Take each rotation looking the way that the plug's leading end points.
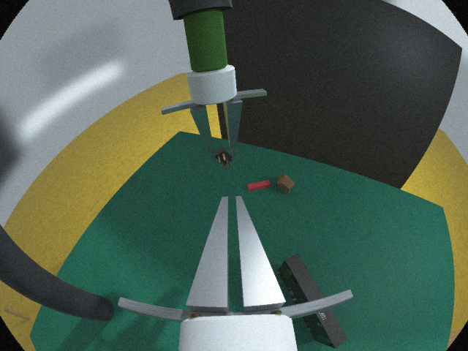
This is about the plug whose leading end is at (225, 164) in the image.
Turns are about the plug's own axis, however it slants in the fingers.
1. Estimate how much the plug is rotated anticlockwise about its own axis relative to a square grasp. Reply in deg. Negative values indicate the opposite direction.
-23

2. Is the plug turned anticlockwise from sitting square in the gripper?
no
